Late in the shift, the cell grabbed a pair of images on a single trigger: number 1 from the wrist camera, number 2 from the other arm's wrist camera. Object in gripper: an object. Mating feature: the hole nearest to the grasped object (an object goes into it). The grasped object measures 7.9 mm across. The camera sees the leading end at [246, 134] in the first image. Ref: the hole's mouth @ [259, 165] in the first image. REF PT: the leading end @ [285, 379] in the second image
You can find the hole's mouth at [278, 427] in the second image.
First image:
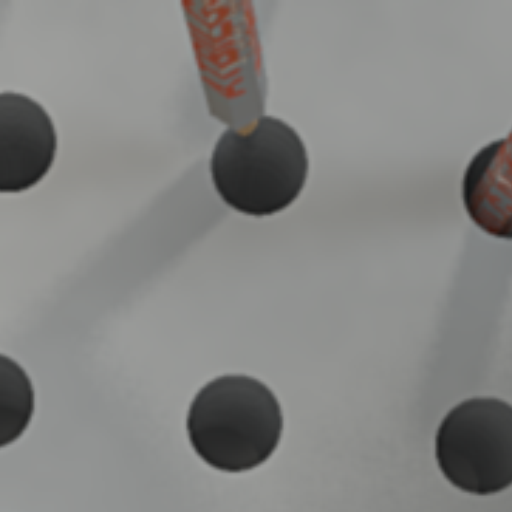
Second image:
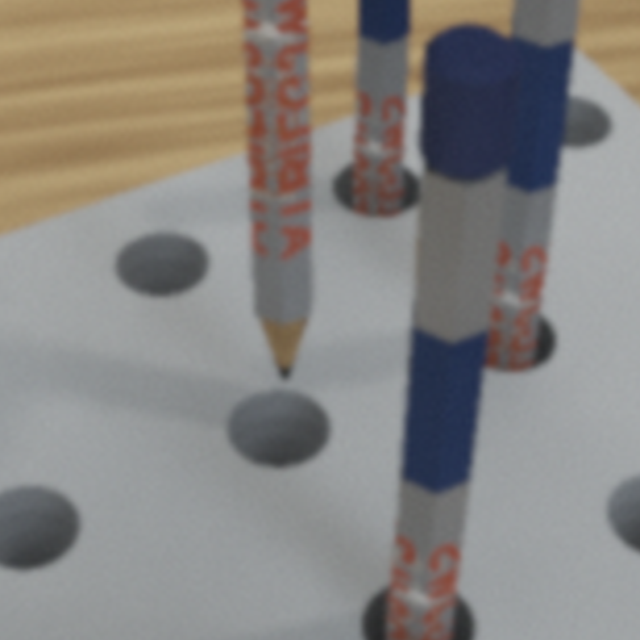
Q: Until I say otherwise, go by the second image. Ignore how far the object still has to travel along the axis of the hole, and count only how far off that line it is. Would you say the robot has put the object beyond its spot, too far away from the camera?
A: Yes
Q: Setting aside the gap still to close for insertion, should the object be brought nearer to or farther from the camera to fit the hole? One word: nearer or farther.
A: nearer
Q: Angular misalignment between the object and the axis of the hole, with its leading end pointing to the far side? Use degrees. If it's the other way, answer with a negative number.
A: -11
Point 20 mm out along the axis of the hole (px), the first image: [272, 113]
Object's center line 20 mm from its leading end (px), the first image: [231, 64]
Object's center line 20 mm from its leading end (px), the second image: [281, 235]
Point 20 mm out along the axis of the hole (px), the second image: [278, 308]
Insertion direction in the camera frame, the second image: [0.05, 0.69, 0.72]
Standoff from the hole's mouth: 5.4 mm
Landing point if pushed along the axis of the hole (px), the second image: [285, 409]
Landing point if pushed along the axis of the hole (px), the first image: [243, 147]
